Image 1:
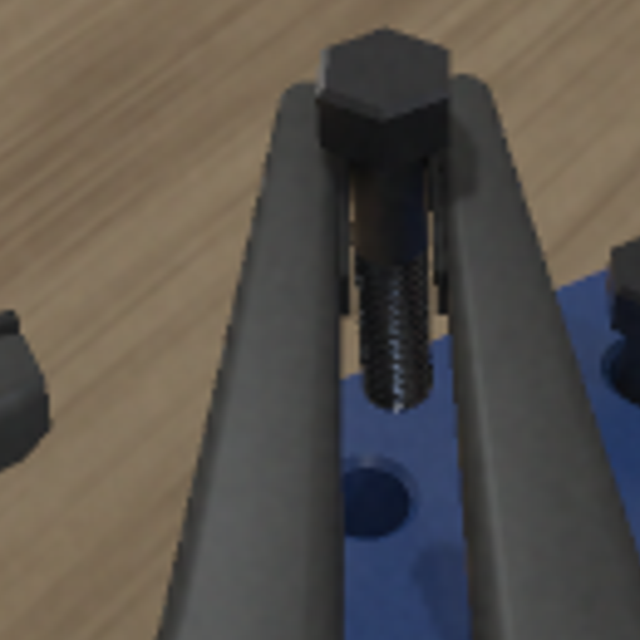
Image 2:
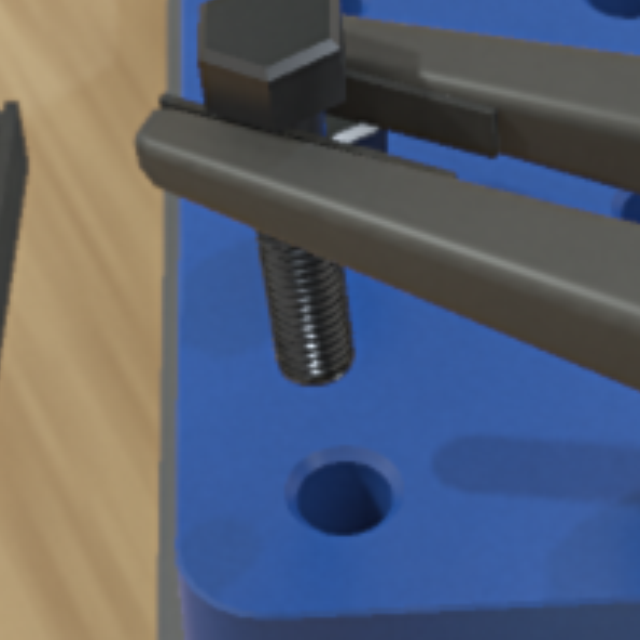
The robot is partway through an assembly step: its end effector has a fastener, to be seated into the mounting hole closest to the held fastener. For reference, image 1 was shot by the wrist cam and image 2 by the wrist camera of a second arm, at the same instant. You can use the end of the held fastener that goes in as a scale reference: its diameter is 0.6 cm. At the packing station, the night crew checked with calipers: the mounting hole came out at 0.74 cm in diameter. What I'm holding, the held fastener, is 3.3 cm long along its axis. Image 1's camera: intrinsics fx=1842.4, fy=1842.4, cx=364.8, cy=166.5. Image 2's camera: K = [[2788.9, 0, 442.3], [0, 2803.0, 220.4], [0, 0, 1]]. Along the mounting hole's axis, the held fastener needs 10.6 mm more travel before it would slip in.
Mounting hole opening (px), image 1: (367, 497)
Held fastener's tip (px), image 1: (397, 386)
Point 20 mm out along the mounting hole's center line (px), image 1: (369, 339)
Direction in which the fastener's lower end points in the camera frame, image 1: [0.04, 0.76, 0.65]
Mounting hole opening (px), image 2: (344, 490)
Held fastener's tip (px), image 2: (316, 359)
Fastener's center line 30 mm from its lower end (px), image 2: (272, 52)
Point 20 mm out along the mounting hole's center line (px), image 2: (337, 303)
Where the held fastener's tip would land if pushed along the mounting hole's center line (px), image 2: (320, 455)
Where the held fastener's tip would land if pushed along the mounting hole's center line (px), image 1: (394, 466)

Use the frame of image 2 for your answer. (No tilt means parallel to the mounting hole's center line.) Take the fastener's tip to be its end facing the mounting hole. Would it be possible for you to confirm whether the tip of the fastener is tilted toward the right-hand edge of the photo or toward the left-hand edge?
It is tilted toward the right-hand edge.

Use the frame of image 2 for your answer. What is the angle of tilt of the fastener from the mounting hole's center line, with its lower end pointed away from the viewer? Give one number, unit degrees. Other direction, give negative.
1

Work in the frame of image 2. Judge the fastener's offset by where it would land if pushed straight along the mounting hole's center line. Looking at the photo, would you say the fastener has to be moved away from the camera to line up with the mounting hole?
No

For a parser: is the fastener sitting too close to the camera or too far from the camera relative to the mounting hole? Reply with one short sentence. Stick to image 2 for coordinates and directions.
It is too far from the camera.
